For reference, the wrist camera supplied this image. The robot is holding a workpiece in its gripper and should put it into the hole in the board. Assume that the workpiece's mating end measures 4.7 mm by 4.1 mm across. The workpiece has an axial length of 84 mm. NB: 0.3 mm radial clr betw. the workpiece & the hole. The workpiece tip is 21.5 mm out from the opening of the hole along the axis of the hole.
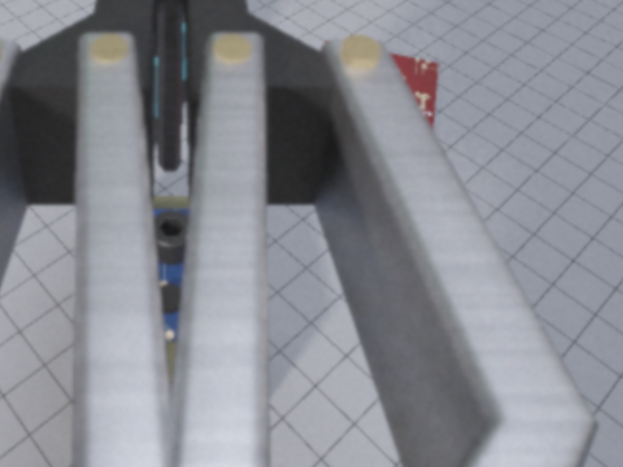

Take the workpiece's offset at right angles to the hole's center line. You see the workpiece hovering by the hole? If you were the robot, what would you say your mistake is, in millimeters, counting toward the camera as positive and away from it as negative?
+2 mm
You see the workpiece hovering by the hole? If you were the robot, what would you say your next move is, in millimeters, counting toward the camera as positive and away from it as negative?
-2 mm
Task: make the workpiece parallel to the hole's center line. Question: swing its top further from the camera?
No
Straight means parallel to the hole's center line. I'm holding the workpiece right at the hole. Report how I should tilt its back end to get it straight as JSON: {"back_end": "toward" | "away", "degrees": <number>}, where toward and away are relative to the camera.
{"back_end": "toward", "degrees": 4}
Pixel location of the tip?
[169, 165]
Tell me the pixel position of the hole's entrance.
[171, 226]
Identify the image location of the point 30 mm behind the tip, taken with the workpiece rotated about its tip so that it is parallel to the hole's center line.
[170, 48]
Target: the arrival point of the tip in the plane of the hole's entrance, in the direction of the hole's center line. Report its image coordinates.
[169, 236]
